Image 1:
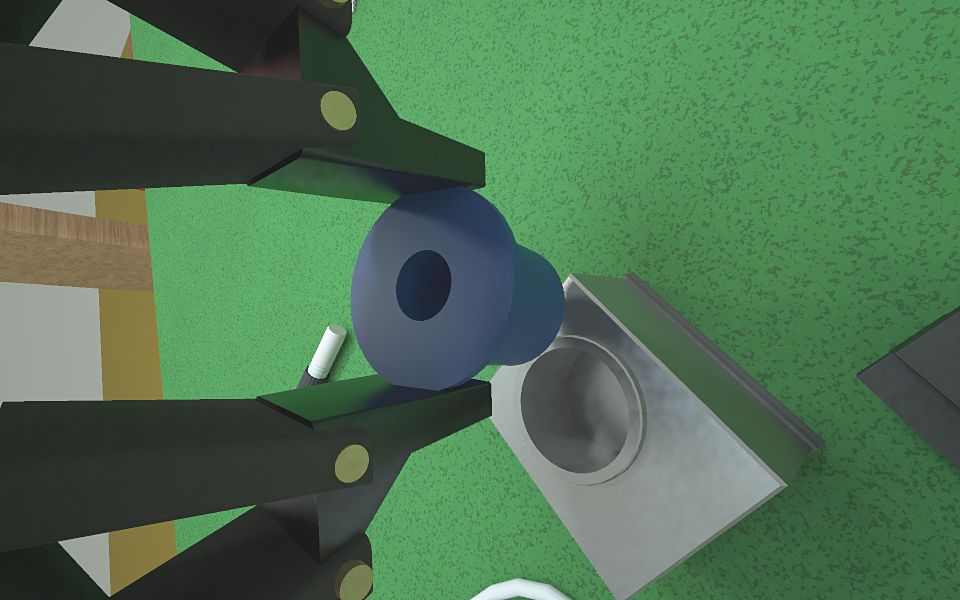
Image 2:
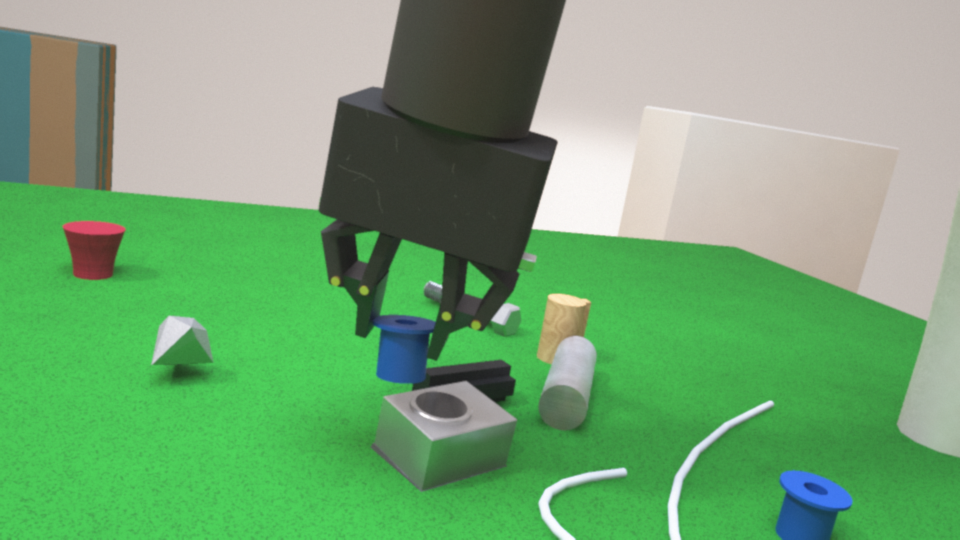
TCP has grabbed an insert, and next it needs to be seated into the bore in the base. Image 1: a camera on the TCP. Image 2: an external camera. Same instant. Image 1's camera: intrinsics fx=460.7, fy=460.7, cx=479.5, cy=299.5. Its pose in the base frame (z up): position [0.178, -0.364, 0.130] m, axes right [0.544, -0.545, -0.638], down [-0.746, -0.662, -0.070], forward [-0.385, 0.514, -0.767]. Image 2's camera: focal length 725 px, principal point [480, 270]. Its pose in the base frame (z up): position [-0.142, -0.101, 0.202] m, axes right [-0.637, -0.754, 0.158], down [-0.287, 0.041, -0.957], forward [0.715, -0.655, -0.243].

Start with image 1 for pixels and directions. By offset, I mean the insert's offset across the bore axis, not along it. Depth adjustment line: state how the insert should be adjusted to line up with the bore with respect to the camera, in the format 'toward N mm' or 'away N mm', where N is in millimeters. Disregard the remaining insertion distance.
toward 2.2 mm
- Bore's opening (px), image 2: [441, 404]
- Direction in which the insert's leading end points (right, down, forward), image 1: [0.55, 0.13, 0.83]
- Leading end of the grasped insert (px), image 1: [509, 306]
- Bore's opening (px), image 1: [569, 409]
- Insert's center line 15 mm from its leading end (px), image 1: [470, 296]
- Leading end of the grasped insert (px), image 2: [400, 376]
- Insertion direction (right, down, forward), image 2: [-0.20, 0.93, 0.29]
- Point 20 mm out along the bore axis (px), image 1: [515, 425]
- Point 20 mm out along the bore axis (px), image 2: [448, 371]
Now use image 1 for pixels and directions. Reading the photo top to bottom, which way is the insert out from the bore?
Toward the top
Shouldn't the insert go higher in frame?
No
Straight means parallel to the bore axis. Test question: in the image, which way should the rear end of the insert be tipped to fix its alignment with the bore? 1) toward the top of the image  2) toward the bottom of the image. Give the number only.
2
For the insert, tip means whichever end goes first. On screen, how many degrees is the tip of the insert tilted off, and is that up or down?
5°, down
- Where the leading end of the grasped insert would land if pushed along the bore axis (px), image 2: [396, 399]
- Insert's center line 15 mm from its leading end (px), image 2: [403, 348]
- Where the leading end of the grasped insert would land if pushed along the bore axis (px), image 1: [545, 306]
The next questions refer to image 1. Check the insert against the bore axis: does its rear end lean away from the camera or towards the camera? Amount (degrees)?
10° towards
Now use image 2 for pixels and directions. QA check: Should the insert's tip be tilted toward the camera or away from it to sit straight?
The tip should be tilted 10° away from the camera.
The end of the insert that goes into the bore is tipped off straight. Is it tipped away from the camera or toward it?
toward
